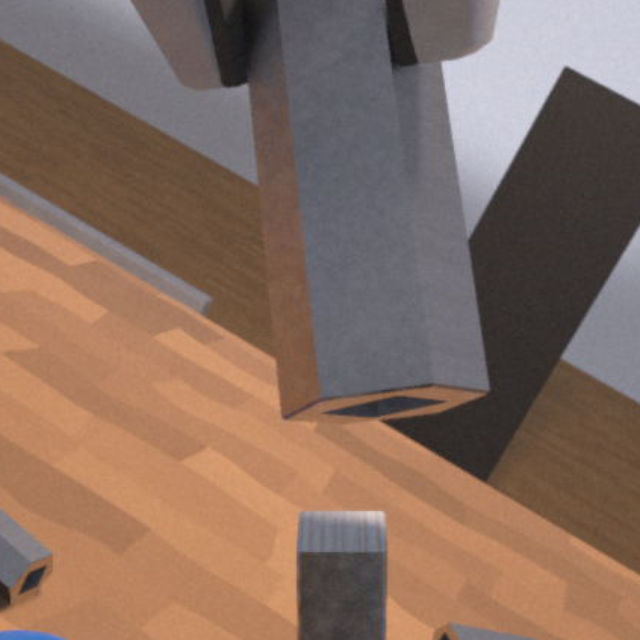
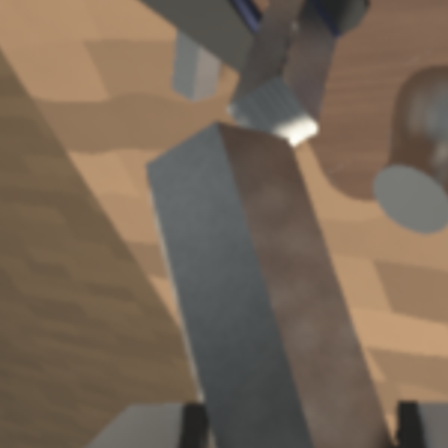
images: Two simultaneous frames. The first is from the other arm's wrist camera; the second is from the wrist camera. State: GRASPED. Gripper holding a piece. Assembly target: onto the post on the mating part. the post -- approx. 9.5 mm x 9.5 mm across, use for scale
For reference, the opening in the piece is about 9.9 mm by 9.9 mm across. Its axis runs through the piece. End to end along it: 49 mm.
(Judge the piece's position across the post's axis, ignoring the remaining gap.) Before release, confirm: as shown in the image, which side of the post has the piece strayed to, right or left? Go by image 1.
Right
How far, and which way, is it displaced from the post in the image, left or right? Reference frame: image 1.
4.4 mm right
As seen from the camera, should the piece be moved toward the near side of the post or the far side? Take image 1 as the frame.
far
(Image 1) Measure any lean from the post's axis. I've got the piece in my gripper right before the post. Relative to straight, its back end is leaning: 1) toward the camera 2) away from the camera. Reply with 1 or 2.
2
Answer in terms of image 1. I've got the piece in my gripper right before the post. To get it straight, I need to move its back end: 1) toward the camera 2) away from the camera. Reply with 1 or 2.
1
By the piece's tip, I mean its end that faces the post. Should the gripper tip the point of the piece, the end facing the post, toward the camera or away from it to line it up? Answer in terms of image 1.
Away from it
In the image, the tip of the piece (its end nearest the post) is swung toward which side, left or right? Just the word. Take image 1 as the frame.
right
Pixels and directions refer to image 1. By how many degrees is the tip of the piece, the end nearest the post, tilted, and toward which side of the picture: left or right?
7° to the right
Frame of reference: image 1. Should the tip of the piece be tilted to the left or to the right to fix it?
The tip should be tilted to the left.
